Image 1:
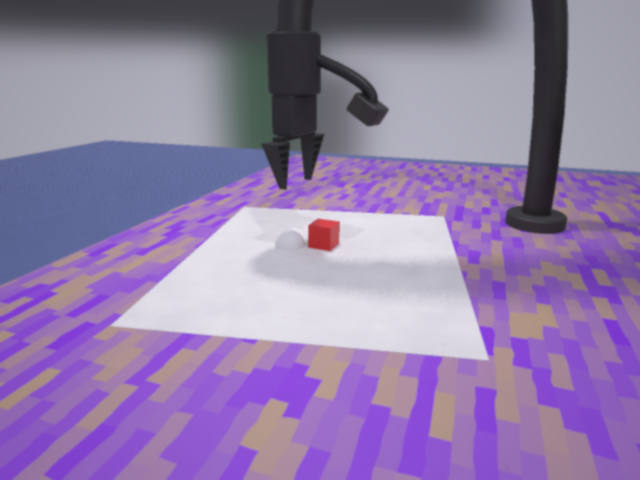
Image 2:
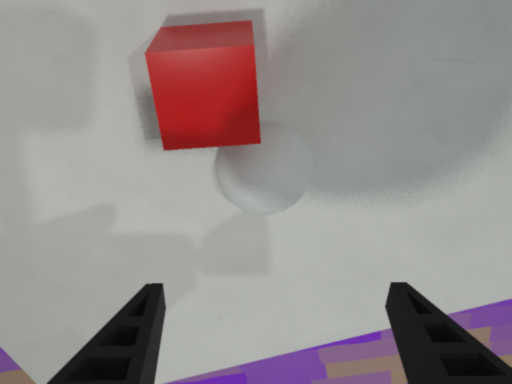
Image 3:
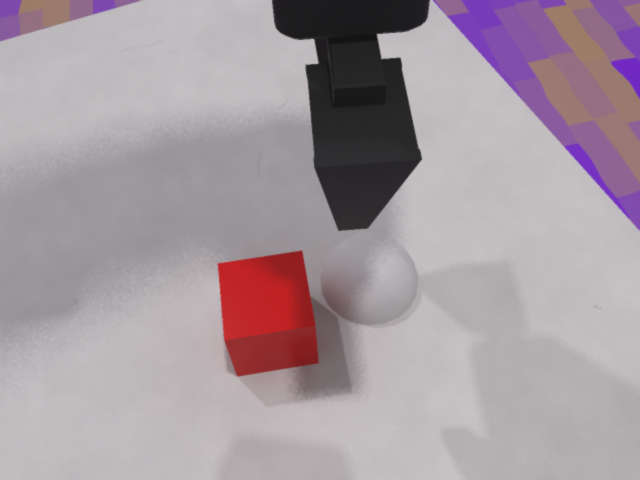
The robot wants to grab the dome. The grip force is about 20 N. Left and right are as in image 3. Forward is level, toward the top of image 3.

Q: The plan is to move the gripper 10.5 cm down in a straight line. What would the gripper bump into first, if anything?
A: The table
